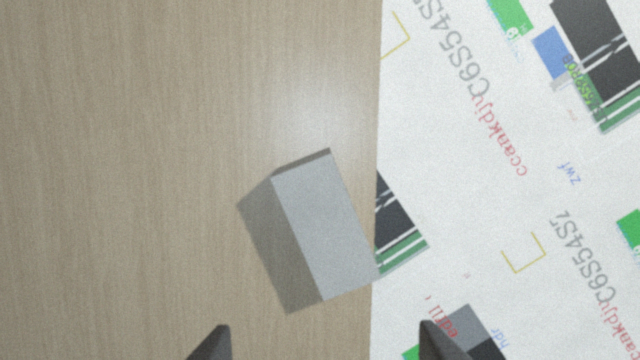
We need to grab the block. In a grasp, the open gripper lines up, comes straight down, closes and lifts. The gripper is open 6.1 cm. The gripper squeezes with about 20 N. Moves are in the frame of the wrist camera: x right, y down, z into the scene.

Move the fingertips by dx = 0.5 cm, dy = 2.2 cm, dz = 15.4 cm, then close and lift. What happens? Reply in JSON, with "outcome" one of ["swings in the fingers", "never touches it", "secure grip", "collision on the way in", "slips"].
{"outcome": "slips"}

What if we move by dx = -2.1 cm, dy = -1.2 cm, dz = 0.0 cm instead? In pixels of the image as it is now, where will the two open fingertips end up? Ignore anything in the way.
(167, 308) and (354, 303)

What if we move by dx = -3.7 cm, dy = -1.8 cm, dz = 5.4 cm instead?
(175, 258) and (309, 254)

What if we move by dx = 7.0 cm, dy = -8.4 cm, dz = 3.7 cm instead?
(418, 106) and (565, 102)

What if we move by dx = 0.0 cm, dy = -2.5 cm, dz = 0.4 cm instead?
(234, 265) and (415, 261)
